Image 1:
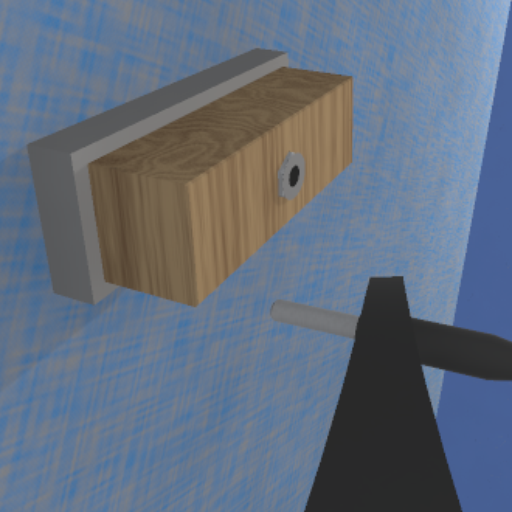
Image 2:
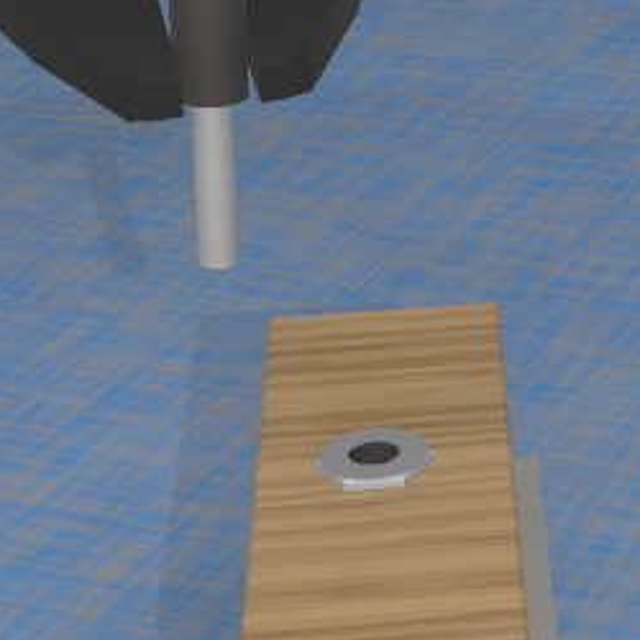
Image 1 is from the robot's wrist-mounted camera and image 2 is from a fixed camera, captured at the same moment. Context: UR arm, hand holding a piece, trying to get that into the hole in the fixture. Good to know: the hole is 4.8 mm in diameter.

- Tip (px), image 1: (274, 309)
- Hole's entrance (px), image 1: (294, 176)
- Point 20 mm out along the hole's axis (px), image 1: (380, 193)
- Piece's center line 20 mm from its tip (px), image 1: (373, 331)
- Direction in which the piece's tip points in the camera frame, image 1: [-0.93, -0.10, 0.35]
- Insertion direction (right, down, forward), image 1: [-0.94, -0.16, 0.32]
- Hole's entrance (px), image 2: (374, 453)
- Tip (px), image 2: (218, 266)
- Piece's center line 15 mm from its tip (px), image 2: (212, 124)
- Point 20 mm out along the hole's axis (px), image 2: (355, 256)
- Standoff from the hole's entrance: 9.0 mm
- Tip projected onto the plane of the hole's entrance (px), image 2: (228, 347)
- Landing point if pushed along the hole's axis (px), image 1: (232, 298)
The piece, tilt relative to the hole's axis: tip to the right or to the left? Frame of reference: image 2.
Left
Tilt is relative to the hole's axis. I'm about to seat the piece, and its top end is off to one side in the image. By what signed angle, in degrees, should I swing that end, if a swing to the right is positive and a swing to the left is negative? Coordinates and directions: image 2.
-4°
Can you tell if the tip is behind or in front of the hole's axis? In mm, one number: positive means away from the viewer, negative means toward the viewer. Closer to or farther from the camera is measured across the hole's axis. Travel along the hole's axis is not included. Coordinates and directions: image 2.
26.2
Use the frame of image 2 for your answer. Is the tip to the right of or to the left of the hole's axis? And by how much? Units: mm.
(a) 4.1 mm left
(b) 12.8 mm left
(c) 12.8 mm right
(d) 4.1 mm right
b
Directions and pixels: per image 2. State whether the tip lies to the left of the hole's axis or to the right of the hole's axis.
Left
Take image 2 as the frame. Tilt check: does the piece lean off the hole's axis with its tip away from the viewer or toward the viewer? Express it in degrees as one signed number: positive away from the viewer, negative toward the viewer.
-1
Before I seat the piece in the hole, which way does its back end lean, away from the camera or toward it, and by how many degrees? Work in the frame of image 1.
Toward the camera, by 3 degrees.
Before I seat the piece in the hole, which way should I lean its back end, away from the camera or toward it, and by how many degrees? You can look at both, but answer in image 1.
Away from the camera, by 3 degrees.
